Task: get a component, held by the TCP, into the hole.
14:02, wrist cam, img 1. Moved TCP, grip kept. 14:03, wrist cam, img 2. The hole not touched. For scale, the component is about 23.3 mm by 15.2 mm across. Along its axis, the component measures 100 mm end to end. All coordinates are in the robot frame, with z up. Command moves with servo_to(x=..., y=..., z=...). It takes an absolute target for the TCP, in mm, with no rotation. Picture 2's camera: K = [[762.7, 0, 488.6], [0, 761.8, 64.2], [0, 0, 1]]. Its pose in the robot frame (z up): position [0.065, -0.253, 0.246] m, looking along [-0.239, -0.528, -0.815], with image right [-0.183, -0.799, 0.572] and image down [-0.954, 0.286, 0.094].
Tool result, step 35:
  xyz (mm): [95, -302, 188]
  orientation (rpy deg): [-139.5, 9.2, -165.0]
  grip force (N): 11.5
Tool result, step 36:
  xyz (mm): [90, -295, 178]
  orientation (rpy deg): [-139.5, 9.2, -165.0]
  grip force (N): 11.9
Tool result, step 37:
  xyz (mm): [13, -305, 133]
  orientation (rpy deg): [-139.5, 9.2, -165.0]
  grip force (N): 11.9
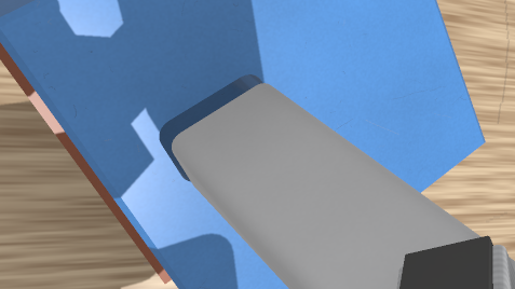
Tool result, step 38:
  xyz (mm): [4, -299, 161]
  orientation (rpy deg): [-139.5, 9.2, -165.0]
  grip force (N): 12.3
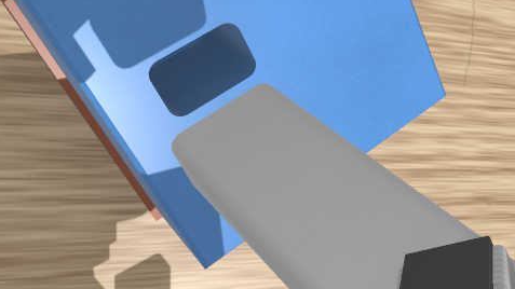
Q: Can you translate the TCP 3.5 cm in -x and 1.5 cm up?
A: servo_to(x=-31, y=-299, z=176)
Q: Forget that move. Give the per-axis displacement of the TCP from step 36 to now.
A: [-86, -4, -17]
